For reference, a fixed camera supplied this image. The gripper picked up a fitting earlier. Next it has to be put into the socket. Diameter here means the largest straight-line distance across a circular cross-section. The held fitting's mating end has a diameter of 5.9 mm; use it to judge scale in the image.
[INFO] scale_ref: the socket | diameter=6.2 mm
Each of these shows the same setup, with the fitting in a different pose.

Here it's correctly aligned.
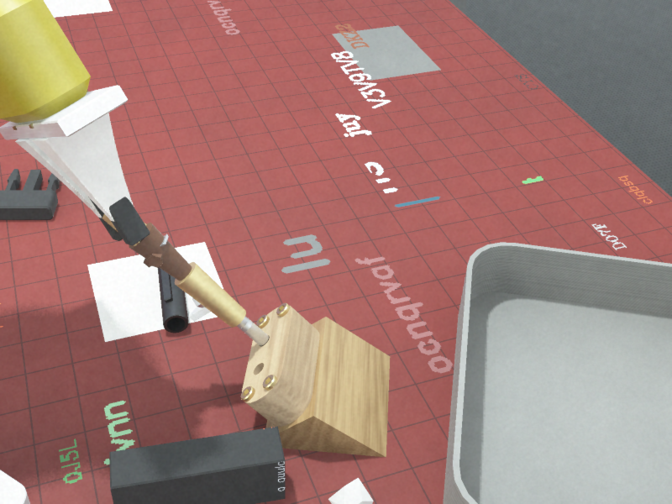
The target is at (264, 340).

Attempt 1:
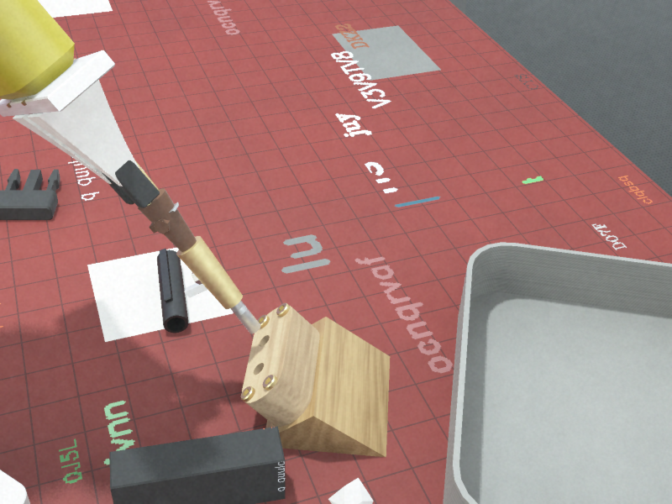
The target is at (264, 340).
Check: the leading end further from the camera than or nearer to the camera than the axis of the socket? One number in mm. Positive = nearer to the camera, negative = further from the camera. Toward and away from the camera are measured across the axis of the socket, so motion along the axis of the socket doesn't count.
2
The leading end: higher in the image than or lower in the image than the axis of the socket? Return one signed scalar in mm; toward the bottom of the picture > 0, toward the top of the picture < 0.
-1
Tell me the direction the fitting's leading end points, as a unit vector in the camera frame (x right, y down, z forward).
[0.53, 0.75, 0.40]

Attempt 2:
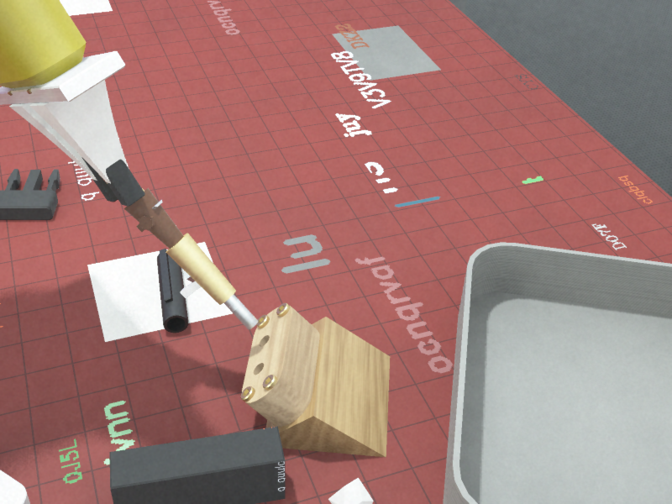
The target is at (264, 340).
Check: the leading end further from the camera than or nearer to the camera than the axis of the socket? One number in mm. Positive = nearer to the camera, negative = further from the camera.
3
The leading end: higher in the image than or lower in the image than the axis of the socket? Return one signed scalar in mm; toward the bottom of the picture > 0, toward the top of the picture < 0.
-2
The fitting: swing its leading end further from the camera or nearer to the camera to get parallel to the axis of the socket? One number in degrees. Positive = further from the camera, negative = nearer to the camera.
14.3
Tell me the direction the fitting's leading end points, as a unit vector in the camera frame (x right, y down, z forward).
[0.64, 0.74, 0.20]

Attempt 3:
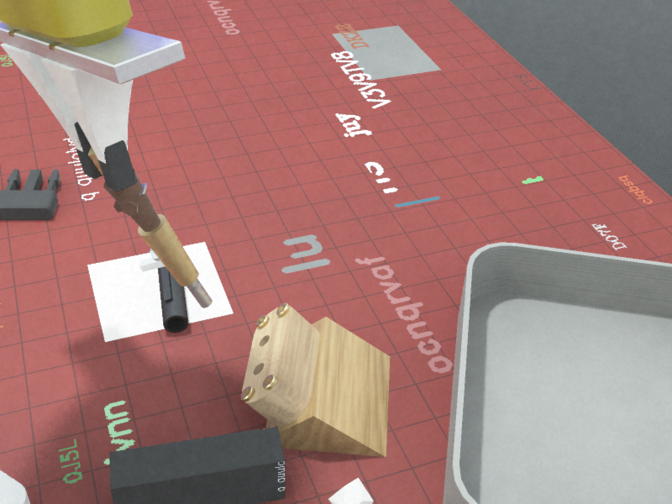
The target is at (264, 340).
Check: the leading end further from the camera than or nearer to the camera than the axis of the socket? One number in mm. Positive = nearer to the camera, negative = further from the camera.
-10
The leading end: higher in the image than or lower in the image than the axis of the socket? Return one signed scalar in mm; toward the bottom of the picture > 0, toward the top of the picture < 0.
4
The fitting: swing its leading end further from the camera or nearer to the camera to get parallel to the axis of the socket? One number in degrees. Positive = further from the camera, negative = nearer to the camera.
-16.3
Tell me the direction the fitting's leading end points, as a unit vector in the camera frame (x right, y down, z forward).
[0.35, 0.68, 0.64]
